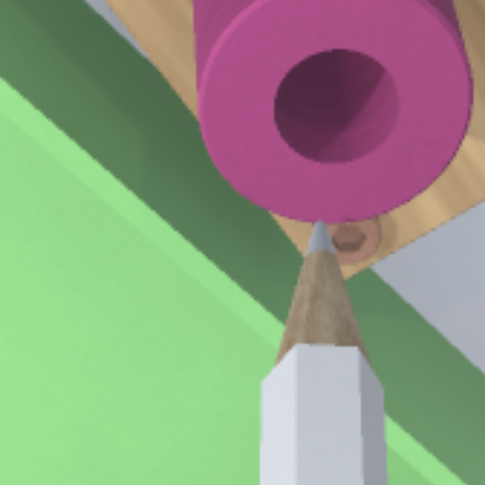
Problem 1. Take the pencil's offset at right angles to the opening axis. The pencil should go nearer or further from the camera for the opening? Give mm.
Nearer, 9.1 mm.

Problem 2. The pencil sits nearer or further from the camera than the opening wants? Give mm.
Further, 9.1 mm.

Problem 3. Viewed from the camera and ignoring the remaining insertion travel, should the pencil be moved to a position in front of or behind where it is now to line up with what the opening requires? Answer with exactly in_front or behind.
in_front

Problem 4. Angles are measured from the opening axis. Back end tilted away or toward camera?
away

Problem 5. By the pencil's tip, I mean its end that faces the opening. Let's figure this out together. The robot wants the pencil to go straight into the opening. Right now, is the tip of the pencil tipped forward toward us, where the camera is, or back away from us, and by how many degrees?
Forward toward us, 5.1 degrees.

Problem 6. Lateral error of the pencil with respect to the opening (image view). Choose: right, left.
Left

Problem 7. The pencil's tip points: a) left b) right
b
